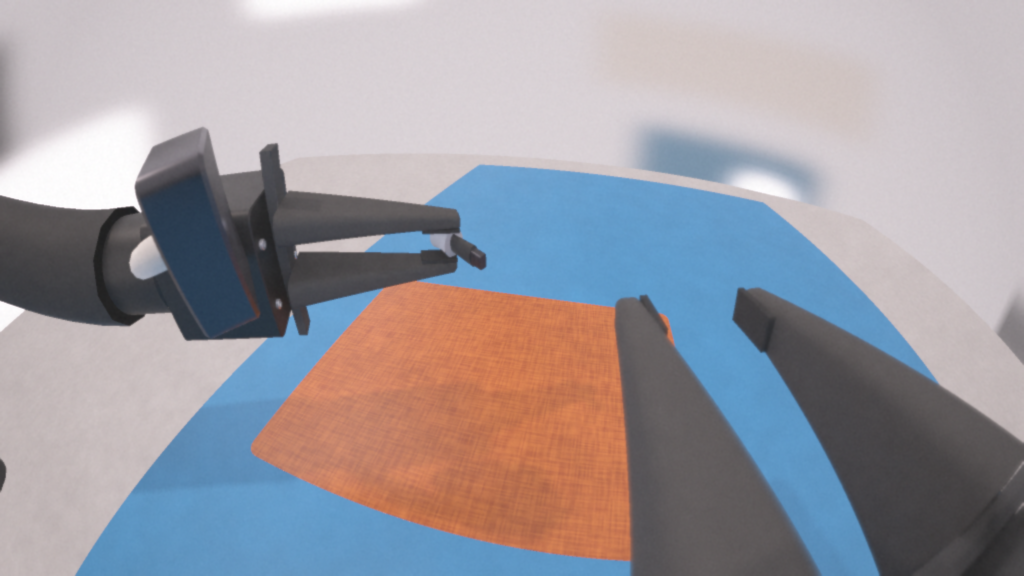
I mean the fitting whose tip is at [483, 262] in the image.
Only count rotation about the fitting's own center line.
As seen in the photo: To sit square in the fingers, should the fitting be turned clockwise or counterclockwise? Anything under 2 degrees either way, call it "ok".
Clockwise
